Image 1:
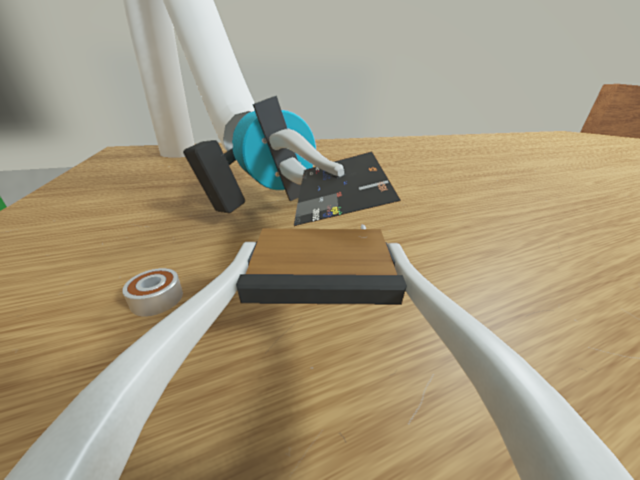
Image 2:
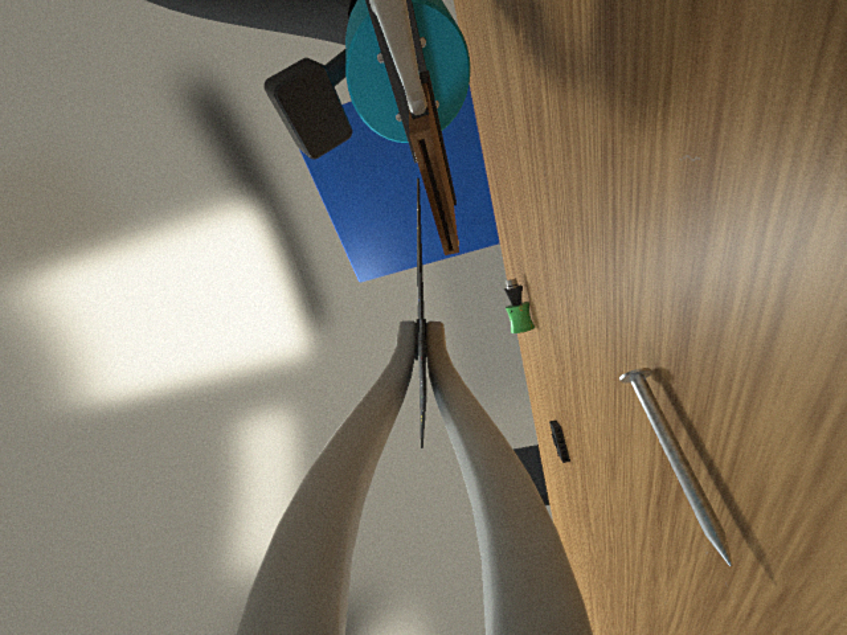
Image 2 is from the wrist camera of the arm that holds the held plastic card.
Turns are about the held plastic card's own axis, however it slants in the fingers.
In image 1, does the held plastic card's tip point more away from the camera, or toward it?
Toward
